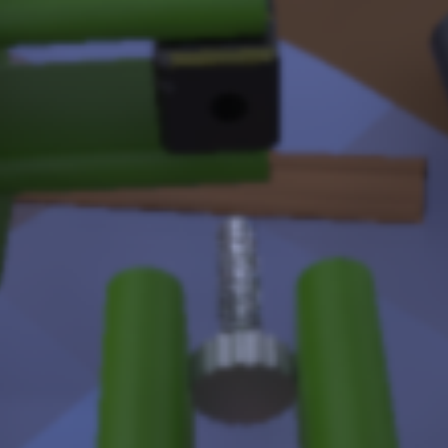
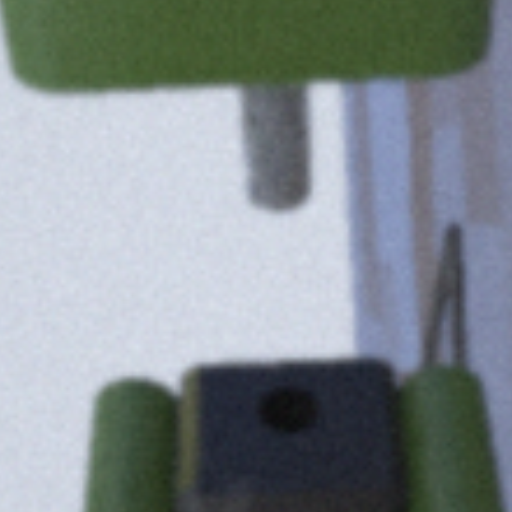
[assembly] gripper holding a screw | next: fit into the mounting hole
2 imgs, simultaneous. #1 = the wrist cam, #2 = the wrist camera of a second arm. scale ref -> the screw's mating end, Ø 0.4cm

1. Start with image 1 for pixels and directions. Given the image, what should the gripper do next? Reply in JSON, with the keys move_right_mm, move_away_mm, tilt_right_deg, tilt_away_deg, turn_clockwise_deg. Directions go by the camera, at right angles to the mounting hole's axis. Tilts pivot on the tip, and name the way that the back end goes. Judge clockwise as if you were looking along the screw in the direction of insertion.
{"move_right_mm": -0.1, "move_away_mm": 0.0, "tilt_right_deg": 0, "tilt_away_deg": 0, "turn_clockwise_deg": 0}
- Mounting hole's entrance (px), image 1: (229, 107)
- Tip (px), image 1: (236, 231)
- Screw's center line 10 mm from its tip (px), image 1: (239, 308)
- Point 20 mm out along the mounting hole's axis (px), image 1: (234, 237)
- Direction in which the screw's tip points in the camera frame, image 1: [-0.01, -0.63, 0.78]
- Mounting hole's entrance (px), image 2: (288, 410)
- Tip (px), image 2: (278, 193)
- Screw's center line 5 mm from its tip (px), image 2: (275, 124)
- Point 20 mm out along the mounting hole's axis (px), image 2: (279, 184)
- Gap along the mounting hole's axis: 0.019 m
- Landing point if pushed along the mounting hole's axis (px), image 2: (287, 408)
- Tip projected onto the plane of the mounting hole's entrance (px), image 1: (230, 107)
